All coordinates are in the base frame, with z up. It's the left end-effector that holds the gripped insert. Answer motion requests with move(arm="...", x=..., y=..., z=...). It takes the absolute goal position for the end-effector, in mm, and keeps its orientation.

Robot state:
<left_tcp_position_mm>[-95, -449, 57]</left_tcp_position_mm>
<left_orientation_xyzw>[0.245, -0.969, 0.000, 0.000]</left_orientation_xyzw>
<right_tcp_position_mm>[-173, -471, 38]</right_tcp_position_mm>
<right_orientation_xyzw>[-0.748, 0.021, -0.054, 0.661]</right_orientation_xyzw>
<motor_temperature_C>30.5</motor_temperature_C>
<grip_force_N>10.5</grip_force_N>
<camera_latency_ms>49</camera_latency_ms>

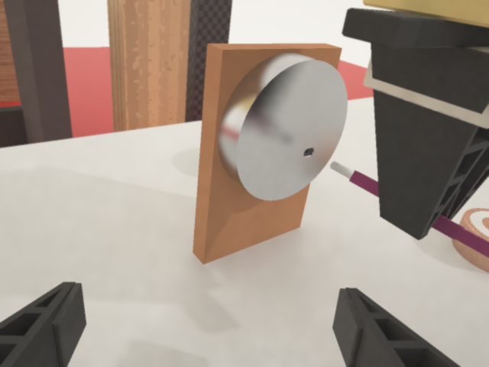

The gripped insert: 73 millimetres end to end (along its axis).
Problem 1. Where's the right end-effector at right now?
[-173, -471, 38]
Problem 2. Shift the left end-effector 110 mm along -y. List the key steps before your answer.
Now at [-95, -449, 57]
Move by [0, -110, 0]
x: -95 + 0 = -95
y: -449 - 110 = -559
z: 57 + 0 = 57
Final answer: move(arm="left", x=-95, y=-559, z=57)
